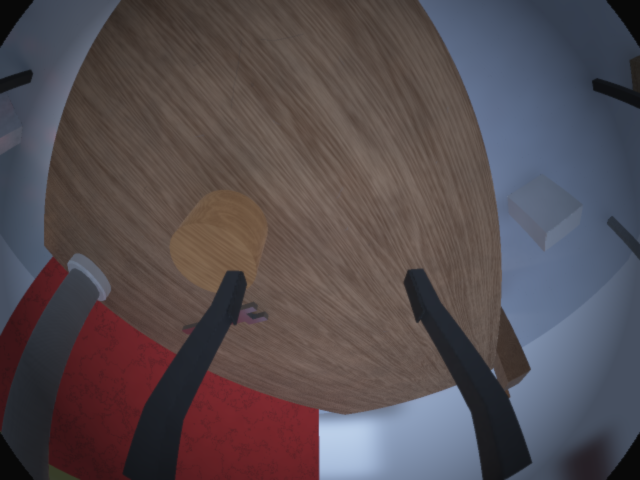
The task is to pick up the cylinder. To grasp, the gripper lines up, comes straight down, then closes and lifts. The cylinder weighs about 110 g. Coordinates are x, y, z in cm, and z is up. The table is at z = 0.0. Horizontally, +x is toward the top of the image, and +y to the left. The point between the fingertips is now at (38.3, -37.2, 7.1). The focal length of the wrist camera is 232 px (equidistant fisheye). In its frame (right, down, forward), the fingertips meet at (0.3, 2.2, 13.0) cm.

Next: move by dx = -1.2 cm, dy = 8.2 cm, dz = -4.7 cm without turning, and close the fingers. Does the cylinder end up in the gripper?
Yes

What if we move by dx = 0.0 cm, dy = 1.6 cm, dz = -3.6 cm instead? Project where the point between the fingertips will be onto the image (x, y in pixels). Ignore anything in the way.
(301, 239)

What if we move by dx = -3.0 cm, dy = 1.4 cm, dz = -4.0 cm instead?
(306, 266)
